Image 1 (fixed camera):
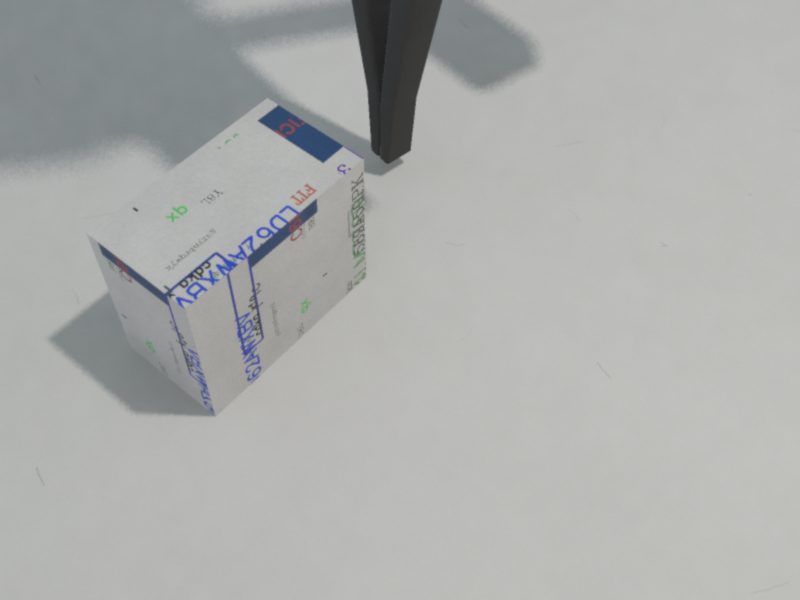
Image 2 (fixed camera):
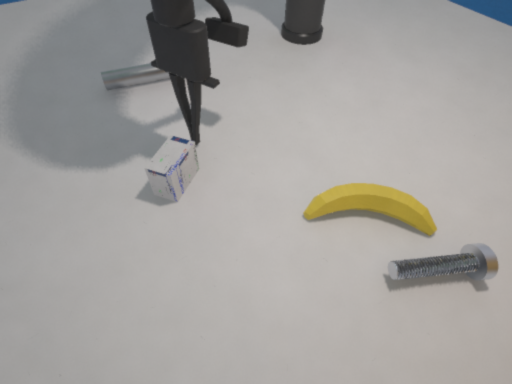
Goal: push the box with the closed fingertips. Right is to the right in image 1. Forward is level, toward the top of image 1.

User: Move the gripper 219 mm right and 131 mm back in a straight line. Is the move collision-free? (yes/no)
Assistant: yes
